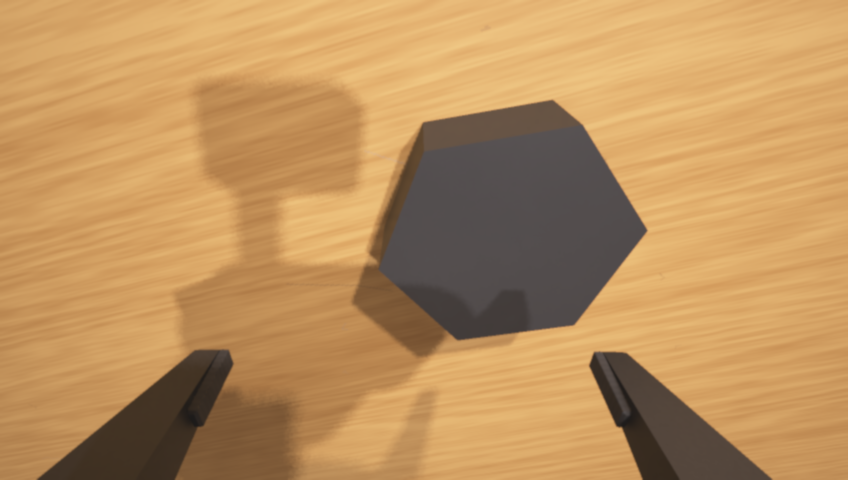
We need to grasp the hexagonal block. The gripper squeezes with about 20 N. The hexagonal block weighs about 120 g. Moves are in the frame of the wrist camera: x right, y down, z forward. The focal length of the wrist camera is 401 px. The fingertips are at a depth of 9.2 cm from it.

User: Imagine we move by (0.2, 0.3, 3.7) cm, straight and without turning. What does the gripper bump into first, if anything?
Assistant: Nothing

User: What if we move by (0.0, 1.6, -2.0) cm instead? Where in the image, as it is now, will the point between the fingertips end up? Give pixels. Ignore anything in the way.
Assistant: (410, 477)

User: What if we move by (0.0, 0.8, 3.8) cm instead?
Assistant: (416, 346)

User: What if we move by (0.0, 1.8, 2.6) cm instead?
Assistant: (415, 390)

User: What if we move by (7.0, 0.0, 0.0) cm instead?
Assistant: (720, 356)

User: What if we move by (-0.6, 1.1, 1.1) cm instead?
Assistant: (392, 386)

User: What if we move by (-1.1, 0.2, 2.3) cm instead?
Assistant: (377, 338)
